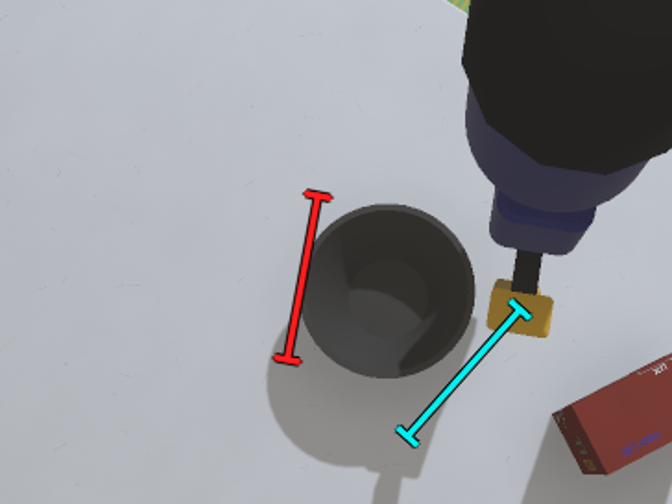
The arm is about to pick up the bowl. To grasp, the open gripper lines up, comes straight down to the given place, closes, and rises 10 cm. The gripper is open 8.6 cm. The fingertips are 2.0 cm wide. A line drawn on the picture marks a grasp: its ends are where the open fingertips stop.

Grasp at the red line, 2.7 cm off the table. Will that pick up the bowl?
No
